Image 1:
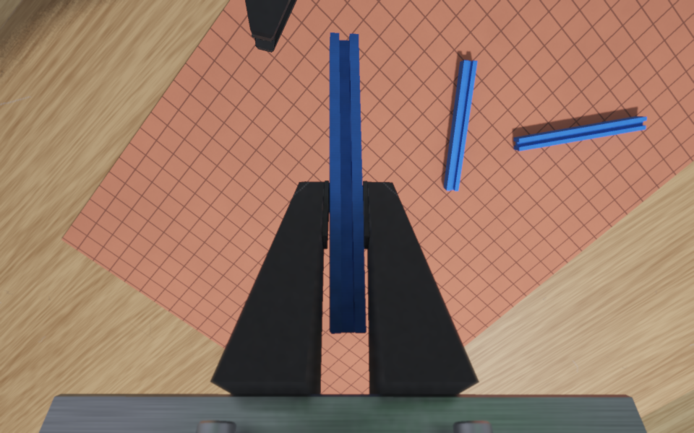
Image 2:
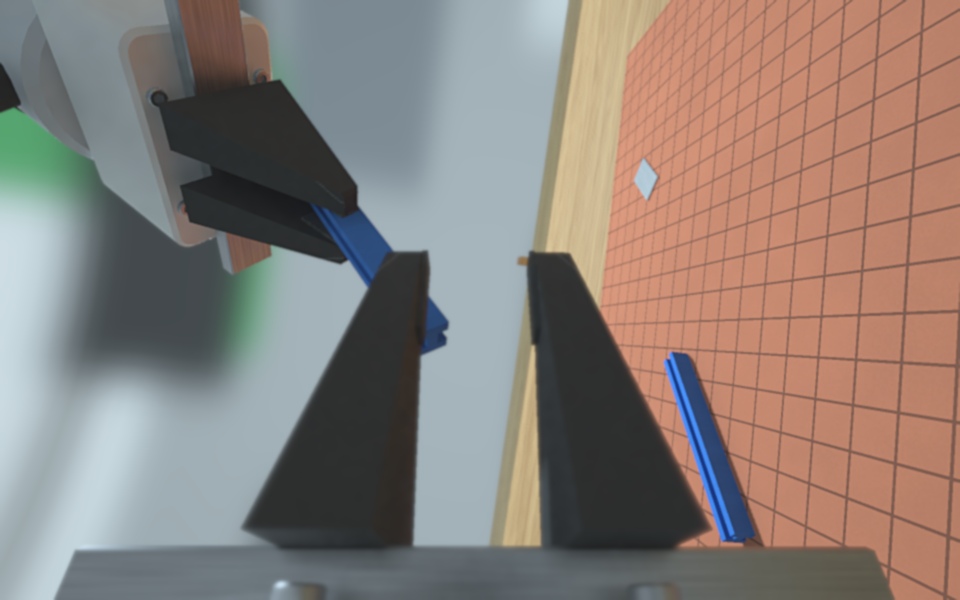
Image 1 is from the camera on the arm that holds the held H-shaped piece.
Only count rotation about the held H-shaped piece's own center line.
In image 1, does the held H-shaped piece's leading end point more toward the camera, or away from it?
away

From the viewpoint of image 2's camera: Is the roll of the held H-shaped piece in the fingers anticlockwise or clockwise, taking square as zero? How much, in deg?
anticlockwise, 4°
